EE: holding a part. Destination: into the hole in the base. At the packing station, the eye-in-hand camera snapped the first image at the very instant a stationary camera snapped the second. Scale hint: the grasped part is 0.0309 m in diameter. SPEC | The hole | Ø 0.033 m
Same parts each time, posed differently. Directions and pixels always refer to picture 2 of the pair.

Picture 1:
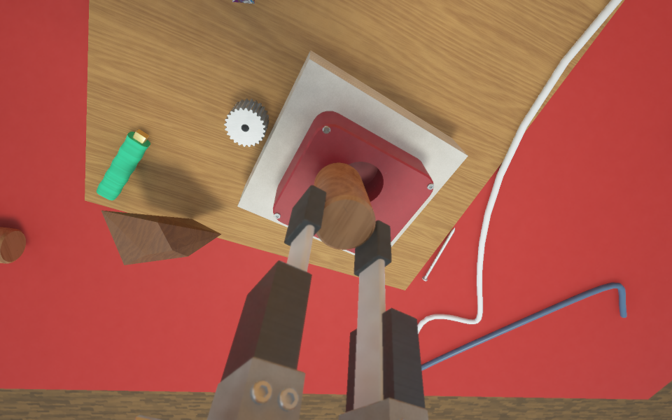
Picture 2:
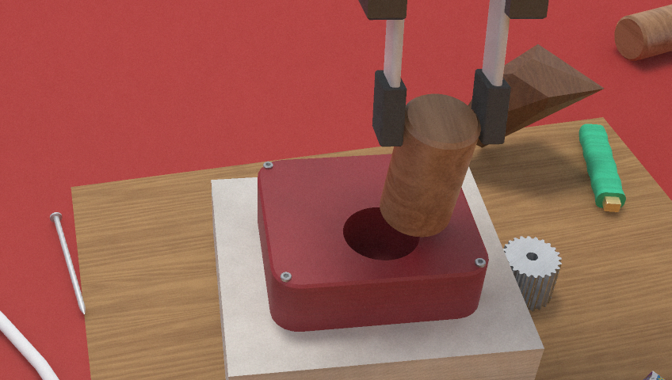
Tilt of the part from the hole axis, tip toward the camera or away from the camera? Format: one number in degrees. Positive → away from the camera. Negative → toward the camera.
+6
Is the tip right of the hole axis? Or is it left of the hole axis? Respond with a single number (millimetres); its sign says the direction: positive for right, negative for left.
+12.8
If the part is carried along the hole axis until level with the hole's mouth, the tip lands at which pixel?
(412, 224)
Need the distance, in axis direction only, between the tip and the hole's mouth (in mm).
7.5 mm

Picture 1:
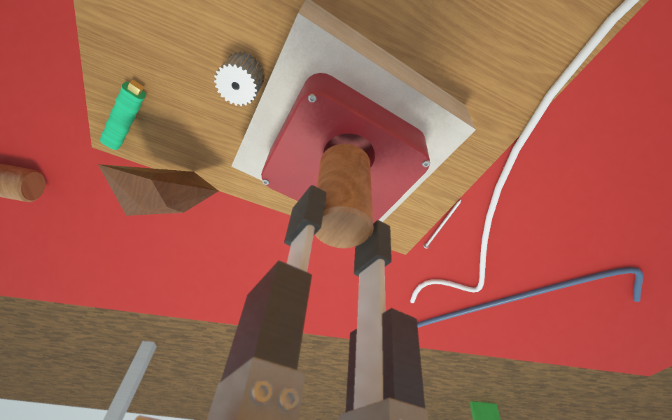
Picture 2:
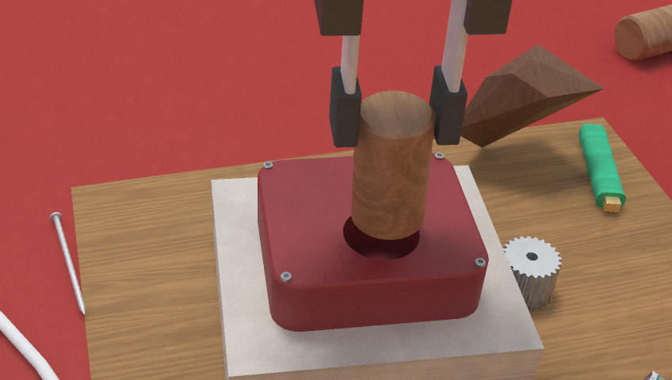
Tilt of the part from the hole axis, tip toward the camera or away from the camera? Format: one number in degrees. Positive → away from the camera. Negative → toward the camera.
0
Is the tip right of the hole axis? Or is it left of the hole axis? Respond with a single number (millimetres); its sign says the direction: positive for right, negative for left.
+1.7
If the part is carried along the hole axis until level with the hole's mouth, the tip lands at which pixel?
(385, 231)
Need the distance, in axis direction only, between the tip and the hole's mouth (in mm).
8.4 mm

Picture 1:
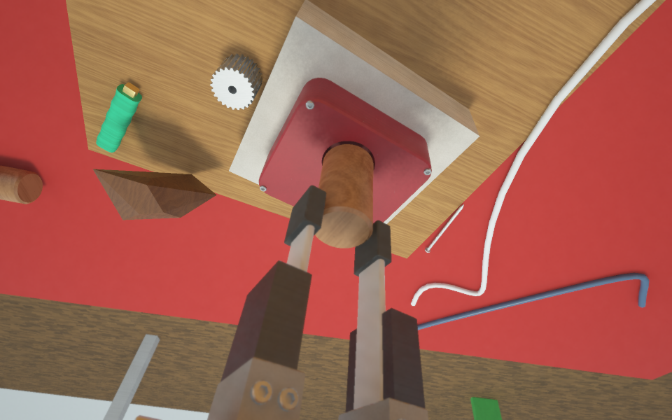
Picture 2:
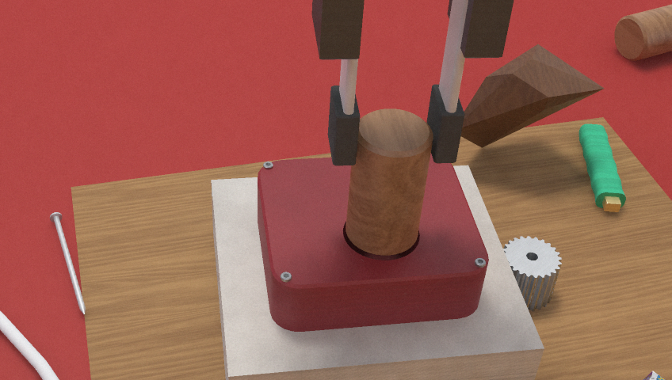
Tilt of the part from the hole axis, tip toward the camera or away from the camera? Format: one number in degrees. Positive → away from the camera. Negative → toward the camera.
0
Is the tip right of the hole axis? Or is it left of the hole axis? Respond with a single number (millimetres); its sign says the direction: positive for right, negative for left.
0.0
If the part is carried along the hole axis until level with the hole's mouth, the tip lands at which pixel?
(381, 233)
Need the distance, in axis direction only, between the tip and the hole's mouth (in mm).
0.2 mm

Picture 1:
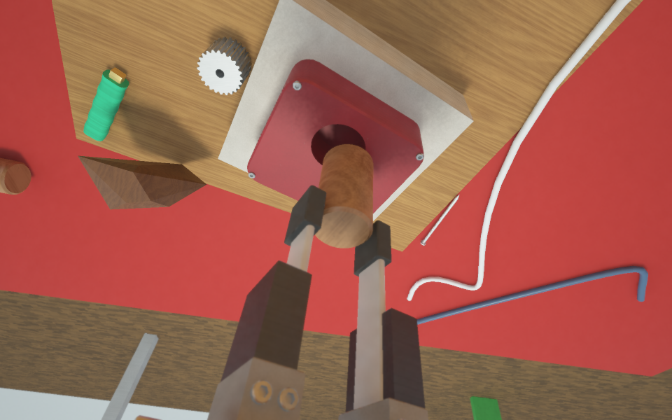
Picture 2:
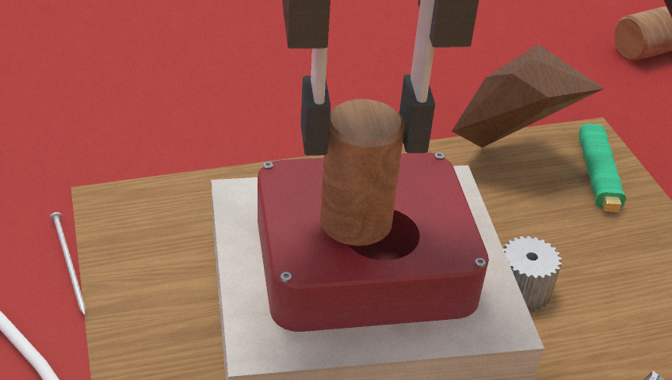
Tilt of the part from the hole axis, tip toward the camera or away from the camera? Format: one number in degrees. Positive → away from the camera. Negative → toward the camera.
0
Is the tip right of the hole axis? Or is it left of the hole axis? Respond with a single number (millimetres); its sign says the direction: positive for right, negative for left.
-11.3
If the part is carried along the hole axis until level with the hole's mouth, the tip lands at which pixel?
(355, 226)
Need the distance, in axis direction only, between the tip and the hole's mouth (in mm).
1.7 mm
